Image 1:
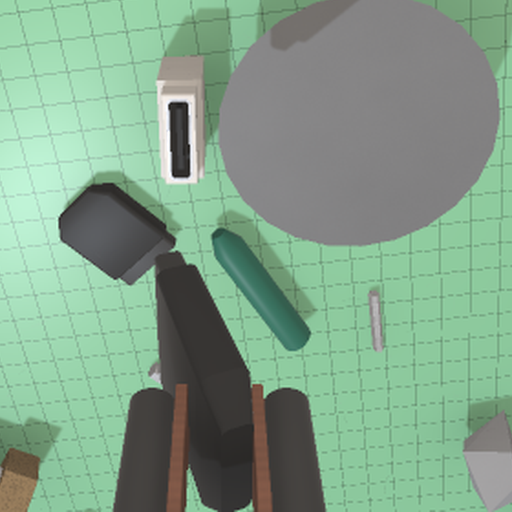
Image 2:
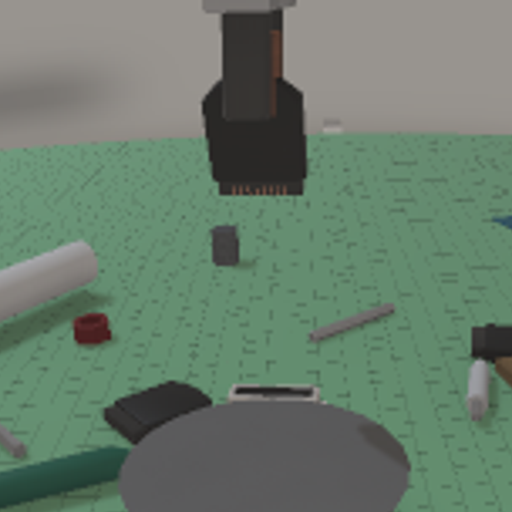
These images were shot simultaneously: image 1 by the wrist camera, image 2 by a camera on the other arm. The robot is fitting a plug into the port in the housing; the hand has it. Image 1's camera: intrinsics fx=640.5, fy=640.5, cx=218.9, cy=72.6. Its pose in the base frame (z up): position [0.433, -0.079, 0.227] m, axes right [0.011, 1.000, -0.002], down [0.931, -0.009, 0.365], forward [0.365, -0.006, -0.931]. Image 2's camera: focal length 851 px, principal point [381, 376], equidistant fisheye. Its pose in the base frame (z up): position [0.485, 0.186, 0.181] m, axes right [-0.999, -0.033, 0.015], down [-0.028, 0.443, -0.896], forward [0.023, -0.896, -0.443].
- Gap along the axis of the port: 77 mm
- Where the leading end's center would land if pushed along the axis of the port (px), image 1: [186, 143]
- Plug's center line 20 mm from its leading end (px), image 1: [197, 372]
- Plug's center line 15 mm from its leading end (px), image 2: [257, 153]
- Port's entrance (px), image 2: [274, 391]
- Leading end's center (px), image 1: [169, 304]
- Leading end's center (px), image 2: [262, 191]
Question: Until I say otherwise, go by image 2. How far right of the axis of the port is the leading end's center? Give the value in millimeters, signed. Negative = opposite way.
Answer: -2
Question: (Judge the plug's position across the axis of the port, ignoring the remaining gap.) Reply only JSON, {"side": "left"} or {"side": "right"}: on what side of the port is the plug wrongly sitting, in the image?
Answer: {"side": "left"}
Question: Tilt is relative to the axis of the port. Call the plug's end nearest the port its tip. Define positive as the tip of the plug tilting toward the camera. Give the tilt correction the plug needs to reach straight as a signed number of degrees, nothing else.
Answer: 20
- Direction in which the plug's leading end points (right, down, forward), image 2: [0.01, 0.69, 0.72]
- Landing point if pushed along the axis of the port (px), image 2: [270, 394]
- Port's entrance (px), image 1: [179, 140]
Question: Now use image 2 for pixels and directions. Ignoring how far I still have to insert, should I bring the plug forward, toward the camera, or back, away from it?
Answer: I should bring it back.
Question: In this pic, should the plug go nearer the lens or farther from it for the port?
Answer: Farther
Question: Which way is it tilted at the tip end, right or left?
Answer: right
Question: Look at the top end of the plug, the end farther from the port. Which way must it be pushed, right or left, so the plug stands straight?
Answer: Right
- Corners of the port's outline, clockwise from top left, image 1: [168, 101], [188, 101], [190, 178], [171, 178]
